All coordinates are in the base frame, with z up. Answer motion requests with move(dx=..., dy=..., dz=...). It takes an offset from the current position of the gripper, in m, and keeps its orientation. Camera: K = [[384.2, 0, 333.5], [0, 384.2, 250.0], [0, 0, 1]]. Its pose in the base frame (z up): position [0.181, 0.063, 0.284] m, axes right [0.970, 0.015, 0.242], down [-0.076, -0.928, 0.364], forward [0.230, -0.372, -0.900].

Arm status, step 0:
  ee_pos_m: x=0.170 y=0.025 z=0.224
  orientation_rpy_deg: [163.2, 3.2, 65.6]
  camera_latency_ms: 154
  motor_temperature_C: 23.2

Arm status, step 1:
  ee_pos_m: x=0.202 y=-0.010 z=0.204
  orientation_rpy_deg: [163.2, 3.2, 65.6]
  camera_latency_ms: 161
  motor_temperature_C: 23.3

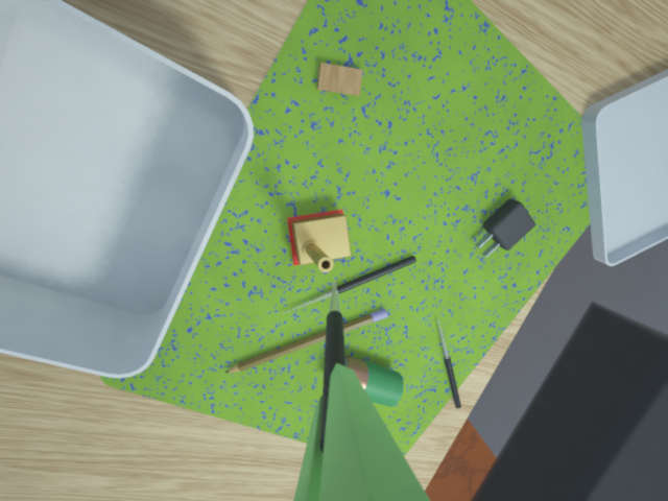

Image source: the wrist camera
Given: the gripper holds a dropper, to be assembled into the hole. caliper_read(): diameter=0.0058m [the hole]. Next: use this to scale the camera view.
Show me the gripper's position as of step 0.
x=0.170 y=0.025 z=0.224

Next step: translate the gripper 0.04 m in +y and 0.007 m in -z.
move(dx=0.000, dy=0.040, dz=-0.007)
